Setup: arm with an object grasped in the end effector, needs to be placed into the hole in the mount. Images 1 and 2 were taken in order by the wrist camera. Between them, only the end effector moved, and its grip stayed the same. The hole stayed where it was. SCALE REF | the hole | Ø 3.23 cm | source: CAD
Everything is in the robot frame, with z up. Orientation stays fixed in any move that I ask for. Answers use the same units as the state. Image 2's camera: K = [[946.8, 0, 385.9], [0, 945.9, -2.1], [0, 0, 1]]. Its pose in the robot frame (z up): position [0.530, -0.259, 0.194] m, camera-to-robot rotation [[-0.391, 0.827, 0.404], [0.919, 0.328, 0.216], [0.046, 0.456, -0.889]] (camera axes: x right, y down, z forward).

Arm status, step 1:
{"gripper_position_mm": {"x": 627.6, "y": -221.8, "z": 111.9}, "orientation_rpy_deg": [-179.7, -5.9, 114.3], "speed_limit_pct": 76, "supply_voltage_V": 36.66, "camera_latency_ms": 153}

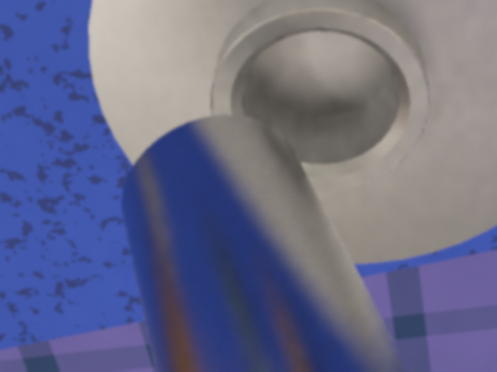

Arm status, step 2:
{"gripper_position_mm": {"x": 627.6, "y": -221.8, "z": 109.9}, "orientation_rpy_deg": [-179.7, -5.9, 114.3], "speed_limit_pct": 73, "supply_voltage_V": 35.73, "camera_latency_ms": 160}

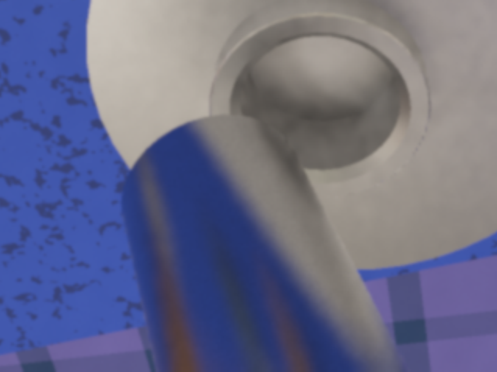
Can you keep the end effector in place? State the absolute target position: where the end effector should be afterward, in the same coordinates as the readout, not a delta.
{"x": 627.6, "y": -221.8, "z": 109.9}

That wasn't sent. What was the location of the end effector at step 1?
{"x": 627.6, "y": -221.8, "z": 111.9}

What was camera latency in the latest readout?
160 ms

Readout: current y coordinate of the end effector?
-221.8 mm
